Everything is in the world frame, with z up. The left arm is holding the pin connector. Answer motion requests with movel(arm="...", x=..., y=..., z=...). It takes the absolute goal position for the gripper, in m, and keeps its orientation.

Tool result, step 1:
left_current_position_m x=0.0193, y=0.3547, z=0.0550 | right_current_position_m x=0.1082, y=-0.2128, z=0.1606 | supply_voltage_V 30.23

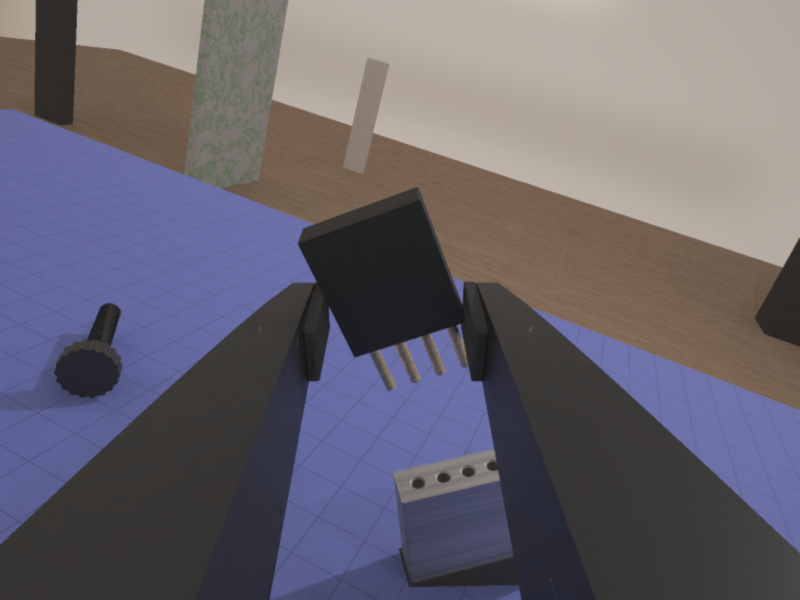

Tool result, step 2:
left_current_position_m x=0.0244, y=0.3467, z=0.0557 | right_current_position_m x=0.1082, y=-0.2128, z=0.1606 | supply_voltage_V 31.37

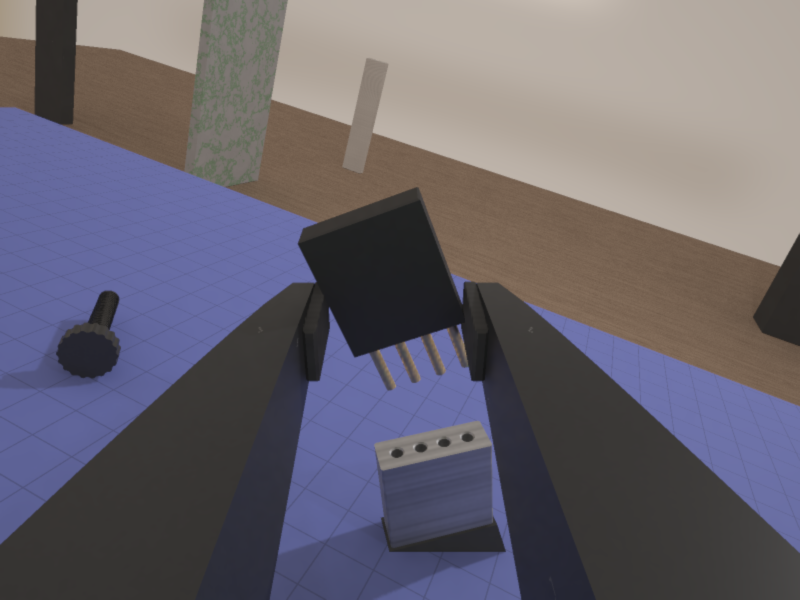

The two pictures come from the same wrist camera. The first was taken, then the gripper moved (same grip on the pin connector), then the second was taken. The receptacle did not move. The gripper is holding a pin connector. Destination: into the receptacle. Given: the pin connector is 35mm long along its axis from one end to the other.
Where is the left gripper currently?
x=0.0244, y=0.3467, z=0.0557
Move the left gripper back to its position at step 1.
movel(arm="left", x=0.0193, y=0.3547, z=0.0550)
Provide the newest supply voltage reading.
31.37 V
